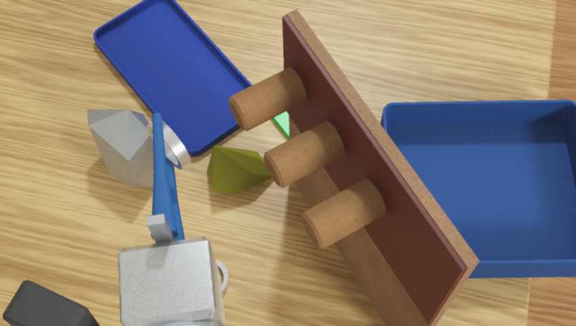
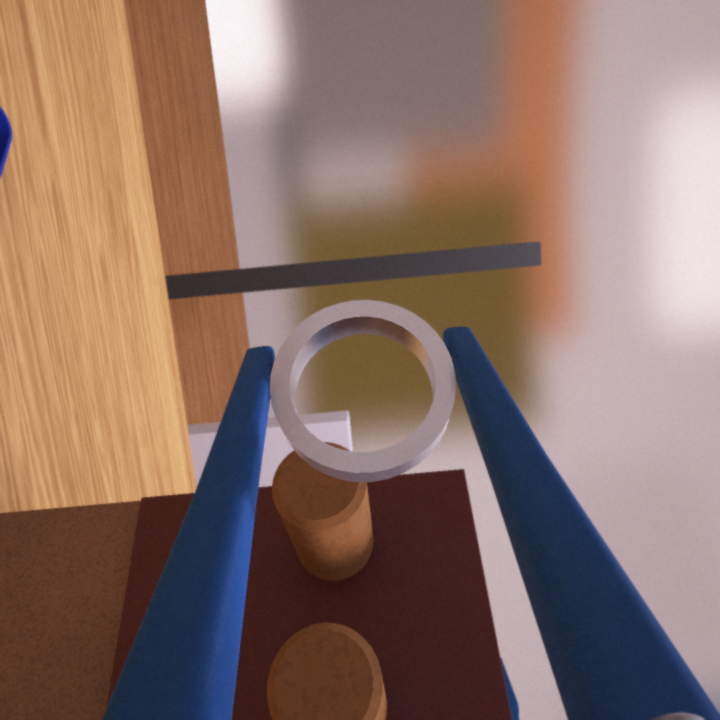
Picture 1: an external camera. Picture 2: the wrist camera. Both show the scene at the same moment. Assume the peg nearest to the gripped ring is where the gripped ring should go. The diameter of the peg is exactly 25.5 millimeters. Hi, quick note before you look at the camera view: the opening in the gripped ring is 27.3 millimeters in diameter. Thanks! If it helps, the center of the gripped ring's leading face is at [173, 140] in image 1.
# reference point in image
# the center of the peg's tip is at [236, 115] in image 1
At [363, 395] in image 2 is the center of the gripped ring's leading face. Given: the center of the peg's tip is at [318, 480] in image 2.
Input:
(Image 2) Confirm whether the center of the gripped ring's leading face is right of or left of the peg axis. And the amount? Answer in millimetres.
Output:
13.8 mm right

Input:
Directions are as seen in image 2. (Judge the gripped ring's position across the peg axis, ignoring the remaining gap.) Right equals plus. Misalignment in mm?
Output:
13.8 mm

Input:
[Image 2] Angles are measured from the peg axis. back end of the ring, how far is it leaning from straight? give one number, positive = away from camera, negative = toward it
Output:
-12°

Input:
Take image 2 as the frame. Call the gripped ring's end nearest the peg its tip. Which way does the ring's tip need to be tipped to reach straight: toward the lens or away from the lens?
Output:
Toward the lens, by 12°.

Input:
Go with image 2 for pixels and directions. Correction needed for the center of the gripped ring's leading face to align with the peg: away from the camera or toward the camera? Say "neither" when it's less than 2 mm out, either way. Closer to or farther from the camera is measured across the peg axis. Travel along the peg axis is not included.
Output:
Away

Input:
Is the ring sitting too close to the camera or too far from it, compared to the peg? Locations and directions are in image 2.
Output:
Too close
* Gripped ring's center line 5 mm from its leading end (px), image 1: [167, 145]
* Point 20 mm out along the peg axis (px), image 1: [209, 128]
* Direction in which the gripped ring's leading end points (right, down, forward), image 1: [0.74, -0.60, 0.28]
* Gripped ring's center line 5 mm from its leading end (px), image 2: [362, 385]
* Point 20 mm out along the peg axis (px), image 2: [308, 444]
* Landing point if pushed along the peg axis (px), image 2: [373, 489]
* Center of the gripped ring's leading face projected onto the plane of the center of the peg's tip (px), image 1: [237, 108]

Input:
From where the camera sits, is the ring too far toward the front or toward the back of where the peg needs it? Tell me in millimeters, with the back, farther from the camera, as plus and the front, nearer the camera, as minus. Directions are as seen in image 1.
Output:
-14.5 mm

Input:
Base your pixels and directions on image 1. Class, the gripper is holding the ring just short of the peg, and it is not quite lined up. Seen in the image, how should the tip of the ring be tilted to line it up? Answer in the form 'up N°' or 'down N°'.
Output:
down 10°

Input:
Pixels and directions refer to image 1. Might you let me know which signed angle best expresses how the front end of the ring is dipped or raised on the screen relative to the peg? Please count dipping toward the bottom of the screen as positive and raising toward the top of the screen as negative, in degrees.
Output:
-10°
